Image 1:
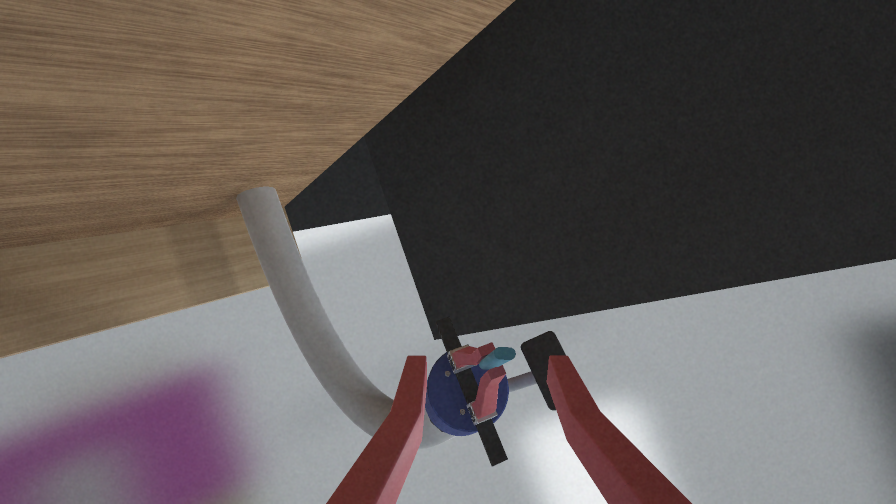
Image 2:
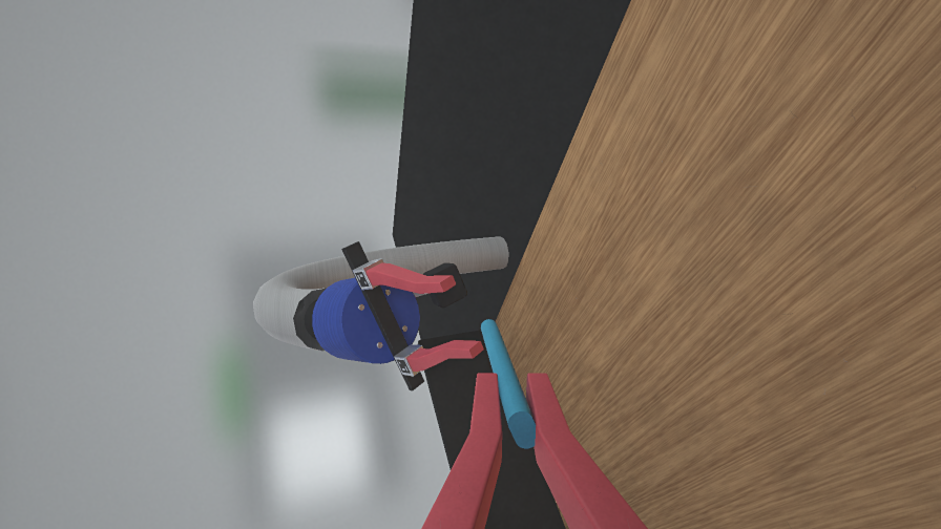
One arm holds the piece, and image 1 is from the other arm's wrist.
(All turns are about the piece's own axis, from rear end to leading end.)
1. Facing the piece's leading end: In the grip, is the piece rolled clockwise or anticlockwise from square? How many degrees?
clockwise, 23°

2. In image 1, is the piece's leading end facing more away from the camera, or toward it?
toward

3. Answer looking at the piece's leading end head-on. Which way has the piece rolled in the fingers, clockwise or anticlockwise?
clockwise

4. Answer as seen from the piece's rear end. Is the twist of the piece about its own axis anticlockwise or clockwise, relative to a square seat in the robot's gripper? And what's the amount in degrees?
anticlockwise, 23°

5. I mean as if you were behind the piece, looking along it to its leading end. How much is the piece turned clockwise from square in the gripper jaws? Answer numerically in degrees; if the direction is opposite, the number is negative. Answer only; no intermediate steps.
-23
